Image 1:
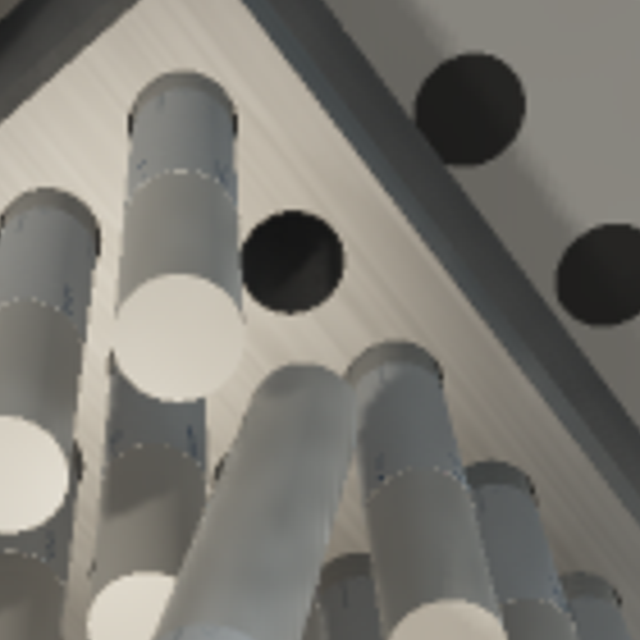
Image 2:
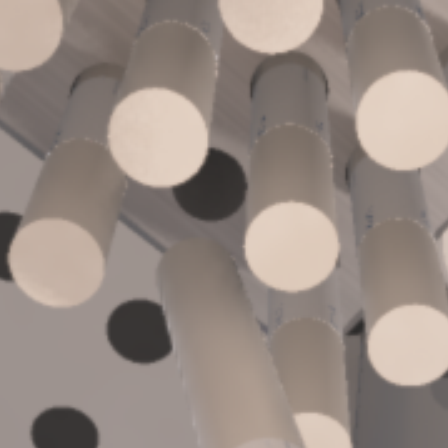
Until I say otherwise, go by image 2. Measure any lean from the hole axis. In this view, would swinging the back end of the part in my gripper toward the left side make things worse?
No
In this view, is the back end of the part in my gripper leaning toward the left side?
No
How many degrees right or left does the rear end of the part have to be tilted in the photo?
10° left.
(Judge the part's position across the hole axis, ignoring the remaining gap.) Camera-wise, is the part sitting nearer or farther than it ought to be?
nearer
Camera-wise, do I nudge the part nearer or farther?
farther
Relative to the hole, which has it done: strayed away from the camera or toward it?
toward
